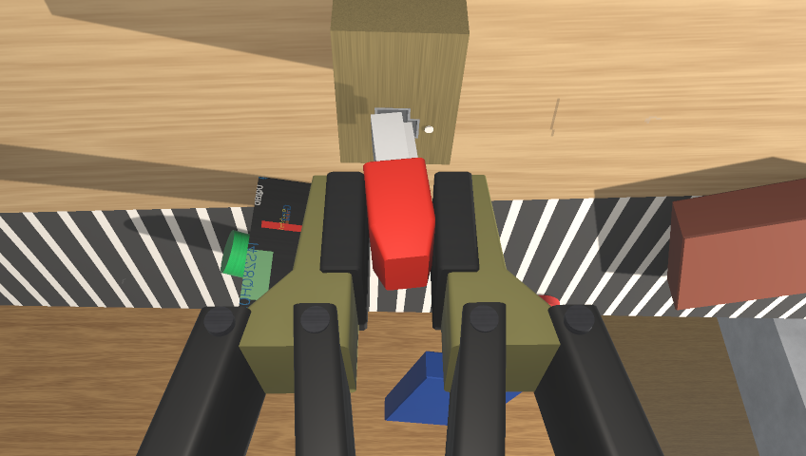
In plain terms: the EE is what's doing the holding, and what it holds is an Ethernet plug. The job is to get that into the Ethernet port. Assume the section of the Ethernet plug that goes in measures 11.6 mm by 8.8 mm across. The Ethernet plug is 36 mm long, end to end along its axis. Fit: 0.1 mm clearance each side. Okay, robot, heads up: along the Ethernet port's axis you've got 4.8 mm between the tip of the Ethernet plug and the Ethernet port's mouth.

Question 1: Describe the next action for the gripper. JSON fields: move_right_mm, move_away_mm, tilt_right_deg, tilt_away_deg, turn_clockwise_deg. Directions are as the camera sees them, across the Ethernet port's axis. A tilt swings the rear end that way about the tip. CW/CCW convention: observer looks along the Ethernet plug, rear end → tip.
{"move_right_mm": 1.2, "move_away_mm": 4.3, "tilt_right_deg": -7, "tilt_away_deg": 0, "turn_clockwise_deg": 2}
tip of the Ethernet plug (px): (386, 131)
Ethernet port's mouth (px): (392, 128)
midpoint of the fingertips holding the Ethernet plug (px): (399, 210)
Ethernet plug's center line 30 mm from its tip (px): (402, 247)
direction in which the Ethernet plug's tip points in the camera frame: [-0.12, -0.84, 0.54]
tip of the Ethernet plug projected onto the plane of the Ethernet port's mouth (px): (386, 114)
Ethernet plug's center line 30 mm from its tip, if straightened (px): (385, 247)
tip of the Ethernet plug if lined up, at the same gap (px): (392, 144)
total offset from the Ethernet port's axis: 4.4 mm
